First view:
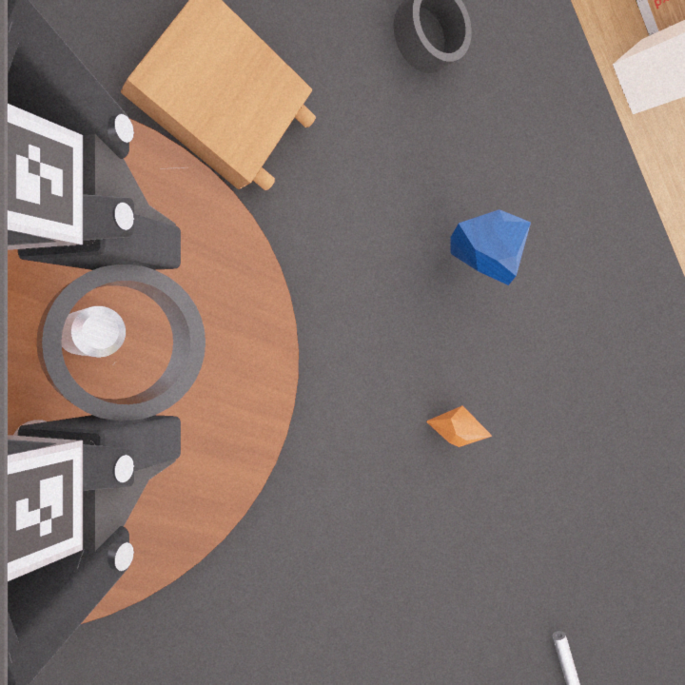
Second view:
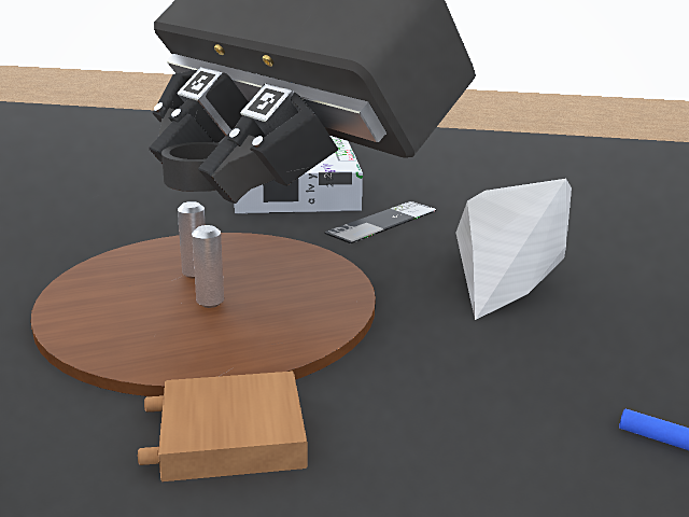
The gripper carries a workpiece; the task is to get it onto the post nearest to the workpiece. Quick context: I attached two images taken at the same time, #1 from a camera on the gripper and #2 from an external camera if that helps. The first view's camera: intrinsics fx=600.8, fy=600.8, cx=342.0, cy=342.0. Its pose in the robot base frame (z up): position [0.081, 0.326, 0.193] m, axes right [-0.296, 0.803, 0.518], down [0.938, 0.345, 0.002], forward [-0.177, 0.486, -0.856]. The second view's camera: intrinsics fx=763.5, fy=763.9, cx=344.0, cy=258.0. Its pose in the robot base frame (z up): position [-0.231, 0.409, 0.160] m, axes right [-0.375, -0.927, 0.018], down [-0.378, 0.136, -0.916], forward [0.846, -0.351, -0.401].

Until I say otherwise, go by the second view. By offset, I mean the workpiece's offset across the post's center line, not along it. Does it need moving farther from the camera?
No.
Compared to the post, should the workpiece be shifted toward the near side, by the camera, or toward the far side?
Toward the near side, 2.3 mm.
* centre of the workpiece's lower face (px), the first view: (116, 342)
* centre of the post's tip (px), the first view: (100, 331)
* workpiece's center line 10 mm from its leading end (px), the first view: (126, 342)
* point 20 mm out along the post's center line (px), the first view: (117, 330)
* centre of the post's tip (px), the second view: (206, 228)
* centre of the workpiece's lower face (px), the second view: (200, 180)
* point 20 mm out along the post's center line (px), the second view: (203, 183)
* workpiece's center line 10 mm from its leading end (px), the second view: (199, 157)
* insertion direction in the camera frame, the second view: [-0.02, 0.92, 0.40]
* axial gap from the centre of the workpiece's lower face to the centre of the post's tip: 20.6 mm
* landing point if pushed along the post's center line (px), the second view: (203, 226)
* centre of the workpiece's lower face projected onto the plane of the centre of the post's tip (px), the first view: (99, 342)
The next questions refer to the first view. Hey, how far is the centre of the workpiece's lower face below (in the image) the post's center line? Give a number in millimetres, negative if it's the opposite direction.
2.5
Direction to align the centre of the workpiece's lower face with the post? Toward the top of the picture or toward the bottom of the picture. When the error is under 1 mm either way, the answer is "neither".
up
